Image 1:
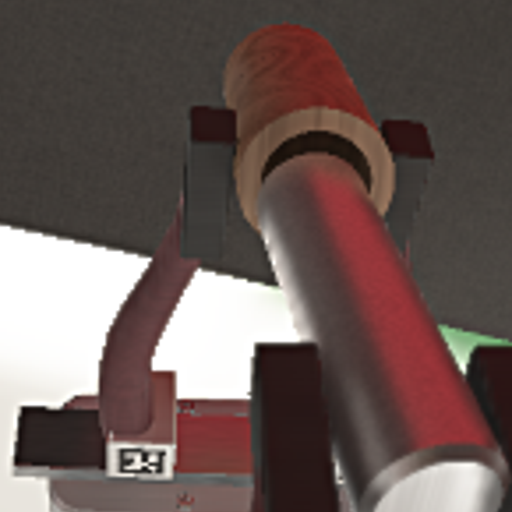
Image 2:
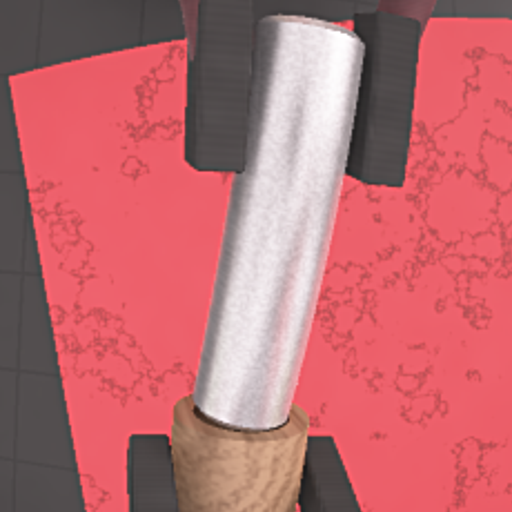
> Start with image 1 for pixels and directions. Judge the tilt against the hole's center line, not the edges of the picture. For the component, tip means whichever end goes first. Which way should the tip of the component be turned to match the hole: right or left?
Right
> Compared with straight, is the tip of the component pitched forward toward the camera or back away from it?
The tip is pitched forward toward the camera.
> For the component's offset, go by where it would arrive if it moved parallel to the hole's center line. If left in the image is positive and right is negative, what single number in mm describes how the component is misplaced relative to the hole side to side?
+2 mm
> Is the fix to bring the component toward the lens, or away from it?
Toward the lens, 2 mm.
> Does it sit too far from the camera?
Yes.
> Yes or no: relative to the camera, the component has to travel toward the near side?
Yes
